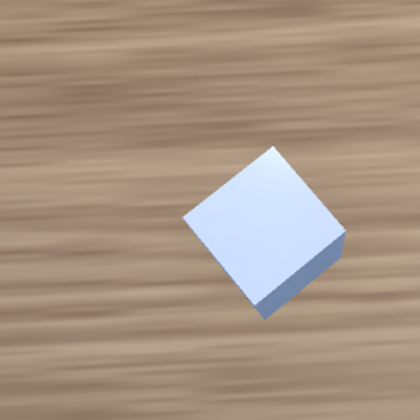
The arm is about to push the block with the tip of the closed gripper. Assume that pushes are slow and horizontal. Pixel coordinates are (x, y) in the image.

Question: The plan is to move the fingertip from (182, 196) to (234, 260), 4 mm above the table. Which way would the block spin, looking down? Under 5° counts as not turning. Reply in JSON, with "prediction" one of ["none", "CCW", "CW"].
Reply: {"prediction": "CCW"}
